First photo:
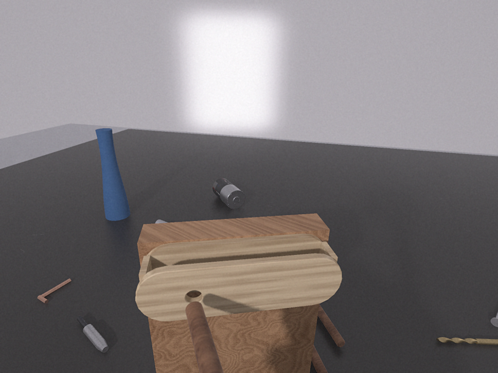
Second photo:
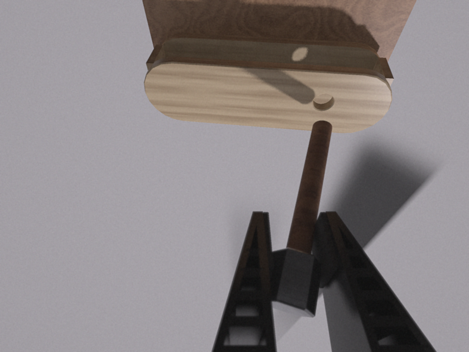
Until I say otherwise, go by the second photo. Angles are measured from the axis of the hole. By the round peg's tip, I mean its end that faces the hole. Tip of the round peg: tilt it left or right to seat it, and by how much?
Left by 12°
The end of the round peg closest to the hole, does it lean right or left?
It leans right.
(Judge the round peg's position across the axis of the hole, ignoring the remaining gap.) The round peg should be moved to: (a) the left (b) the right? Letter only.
b
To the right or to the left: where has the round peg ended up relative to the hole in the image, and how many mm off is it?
To the left, 1 mm
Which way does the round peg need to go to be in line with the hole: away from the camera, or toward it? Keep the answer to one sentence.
It needs to go toward the camera.
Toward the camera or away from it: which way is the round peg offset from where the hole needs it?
Away
